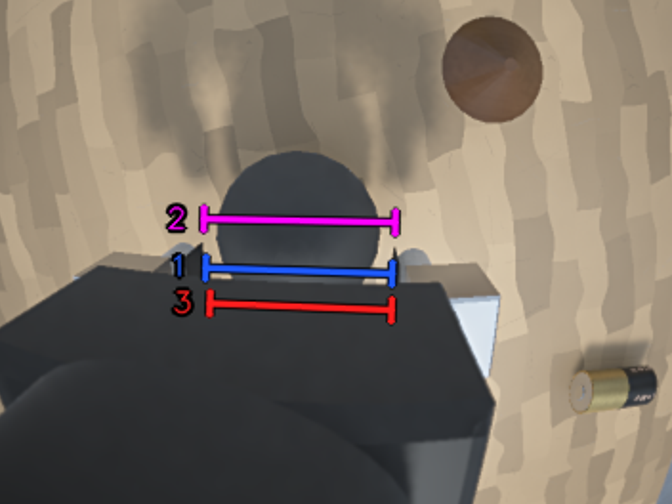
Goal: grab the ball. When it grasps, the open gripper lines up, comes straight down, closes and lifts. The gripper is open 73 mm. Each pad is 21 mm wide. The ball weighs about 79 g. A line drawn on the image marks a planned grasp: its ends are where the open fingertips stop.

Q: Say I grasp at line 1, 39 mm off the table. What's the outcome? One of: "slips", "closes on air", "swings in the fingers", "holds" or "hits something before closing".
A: holds
